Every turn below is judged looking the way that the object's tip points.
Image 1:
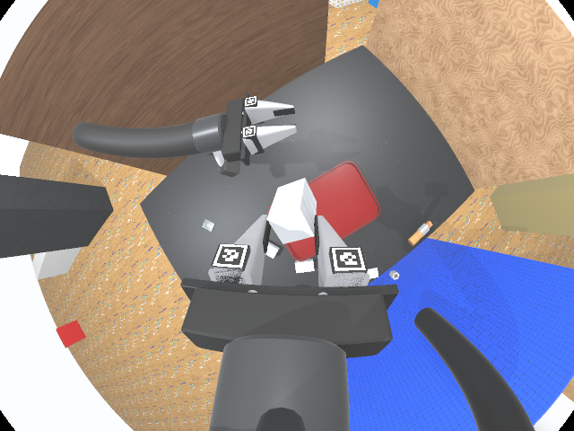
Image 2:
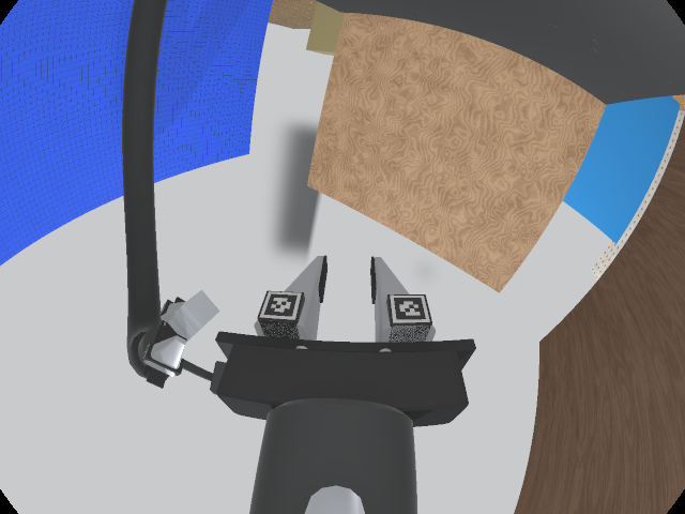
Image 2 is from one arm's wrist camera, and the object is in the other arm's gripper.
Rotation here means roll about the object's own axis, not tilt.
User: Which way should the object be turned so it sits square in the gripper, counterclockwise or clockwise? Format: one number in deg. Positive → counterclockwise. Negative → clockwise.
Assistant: -25

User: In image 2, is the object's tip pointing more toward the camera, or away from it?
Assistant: toward

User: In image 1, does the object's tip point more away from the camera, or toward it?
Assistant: away
